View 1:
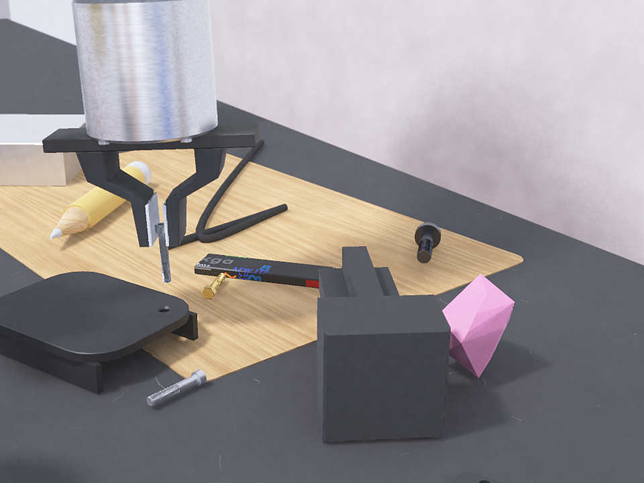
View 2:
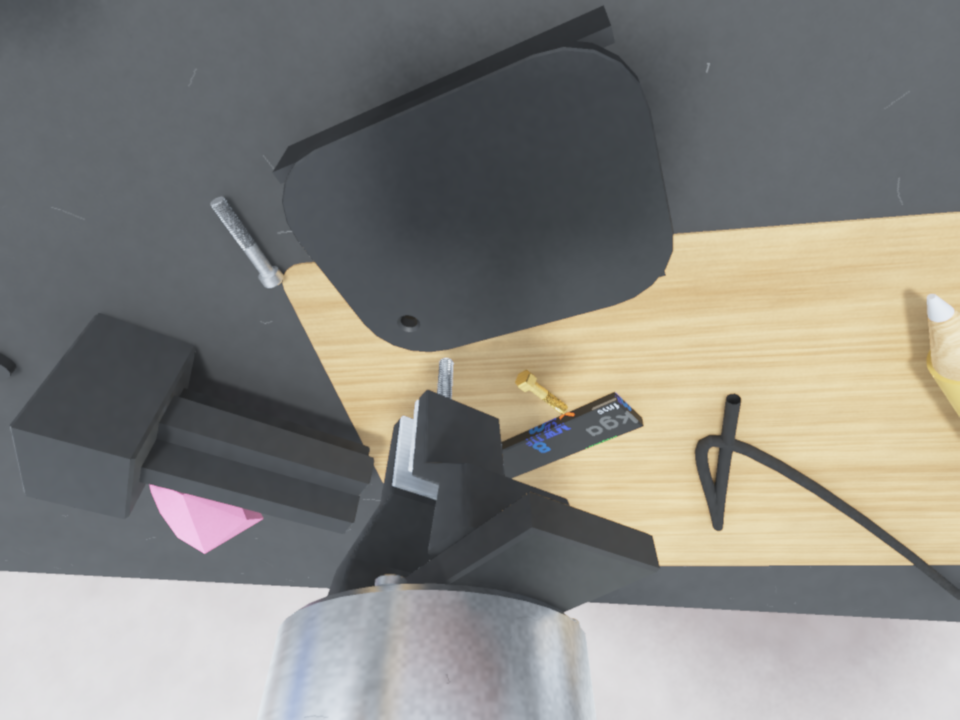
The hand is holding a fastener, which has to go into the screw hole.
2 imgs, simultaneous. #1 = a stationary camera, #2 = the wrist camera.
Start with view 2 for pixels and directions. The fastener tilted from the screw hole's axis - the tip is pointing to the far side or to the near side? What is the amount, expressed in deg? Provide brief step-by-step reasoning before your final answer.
If it were straight, the fastener would be seen about 48° from end-on
It's seen about 47° from end-on
Its rear end leans 48 - 47 = 1° to the near side, so its tip points to the far side
Answer: Far side, 1°
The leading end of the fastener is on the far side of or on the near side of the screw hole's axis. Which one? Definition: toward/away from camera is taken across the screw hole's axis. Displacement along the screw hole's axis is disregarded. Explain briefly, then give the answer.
View 2: tip at x=446, y=362, screw hole at x=408, y=323
View 1: tip at x=166, y=281, screw hole at x=164, y=309
Let g be the gap along the axis, d the offset away from view 2's camera, and s the offset to the right in view 2
s ≈ 11.8 mm
In view 2 it looks 8.4 mm out along the axis: 0.71 g + 0.71 d - 0.04 s = 8.4
In view 1 it looks 2.0 mm across the axis (right is positive): 0.98 d - 0.21 s = 2.0
Solving: g = 7.9 mm, d = 4.6 mm
Answer: Far side
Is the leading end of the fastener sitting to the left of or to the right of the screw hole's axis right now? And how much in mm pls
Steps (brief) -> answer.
Tip at x=446, y=362, screw hole at x=408, y=323
Gap along the axis ≈ 8.0 mm
Pushed straight in, it lands at x=448, y=341
Its miss has a component of 42.4 px right
Scale that way ≈ 3.59 px/mm
Offset = 42.4 / 3.59 = 11.8 mm
Answer: Right, 11.8 mm
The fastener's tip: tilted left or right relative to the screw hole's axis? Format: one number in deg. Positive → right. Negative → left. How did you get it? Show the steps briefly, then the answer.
Tip at x=446, y=362
10 mm back along its center line: x=444, y=390
If it were straight, that would be at x=442, y=390
The difference has a component of 1.7 px right
At about 3.82 px/mm, that's 1.7 / 3.82 = 0.4 mm
Its rear end leans asin(0.4 / 10) = 2° that way, so its tip points left
Answer: -2
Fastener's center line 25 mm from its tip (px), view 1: x=162, y=229
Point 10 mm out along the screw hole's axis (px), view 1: x=163, y=288
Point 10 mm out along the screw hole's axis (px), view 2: x=403, y=349
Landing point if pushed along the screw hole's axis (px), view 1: x=167, y=297
